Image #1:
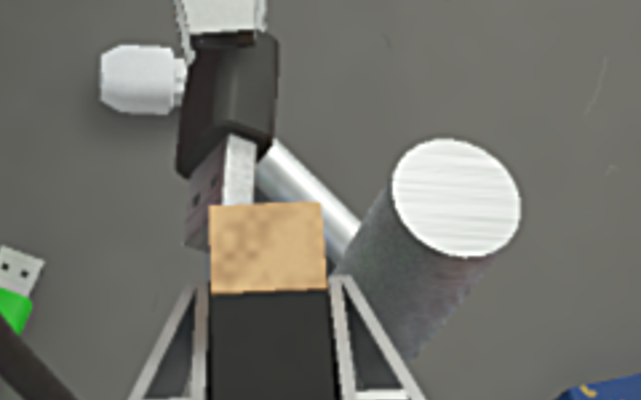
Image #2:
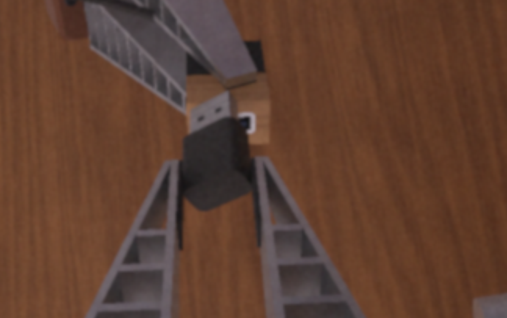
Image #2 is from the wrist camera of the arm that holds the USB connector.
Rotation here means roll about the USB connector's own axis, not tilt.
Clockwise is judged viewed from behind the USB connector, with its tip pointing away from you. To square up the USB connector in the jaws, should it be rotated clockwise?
Yes

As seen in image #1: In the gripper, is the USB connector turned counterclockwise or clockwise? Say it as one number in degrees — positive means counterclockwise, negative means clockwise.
-30.5
